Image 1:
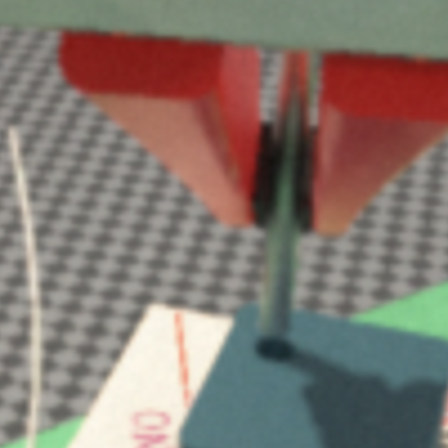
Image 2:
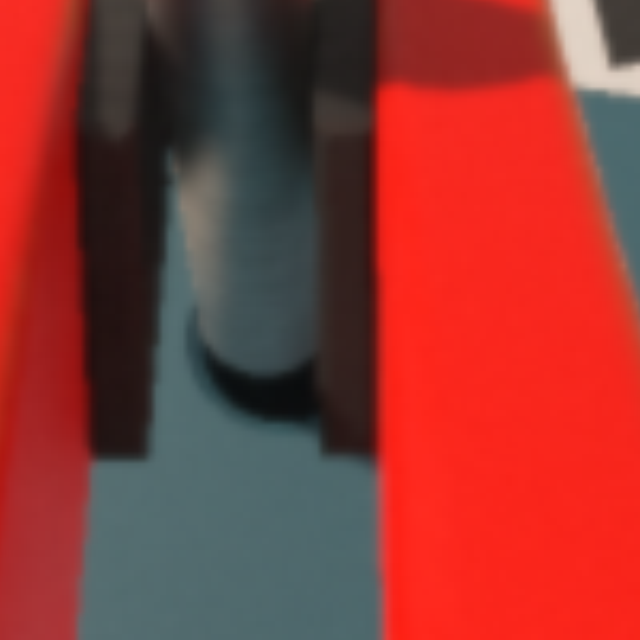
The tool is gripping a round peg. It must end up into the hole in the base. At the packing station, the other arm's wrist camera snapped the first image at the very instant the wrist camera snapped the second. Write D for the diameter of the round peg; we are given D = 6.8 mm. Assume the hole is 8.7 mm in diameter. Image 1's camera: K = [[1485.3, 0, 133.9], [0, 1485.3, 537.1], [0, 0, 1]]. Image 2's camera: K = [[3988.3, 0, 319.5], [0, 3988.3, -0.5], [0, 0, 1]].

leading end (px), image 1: [274, 328]
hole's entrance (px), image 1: [276, 347]
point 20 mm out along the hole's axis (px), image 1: [284, 266]
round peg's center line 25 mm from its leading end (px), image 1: [283, 223]
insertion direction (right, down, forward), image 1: [-0.01, 0.74, 0.68]
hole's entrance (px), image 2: [284, 337]
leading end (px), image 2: [265, 311]
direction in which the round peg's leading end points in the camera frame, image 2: [0.02, 0.36, 0.93]
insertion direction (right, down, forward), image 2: [0.01, 0.36, 0.93]
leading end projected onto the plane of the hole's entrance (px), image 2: [268, 338]
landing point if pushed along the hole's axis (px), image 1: [272, 347]

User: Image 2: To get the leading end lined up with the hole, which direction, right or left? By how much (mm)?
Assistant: 0.9 mm right

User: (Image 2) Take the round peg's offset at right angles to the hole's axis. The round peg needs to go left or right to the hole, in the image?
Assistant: Right

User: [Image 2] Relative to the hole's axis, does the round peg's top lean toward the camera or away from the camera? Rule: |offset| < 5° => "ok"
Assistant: ok
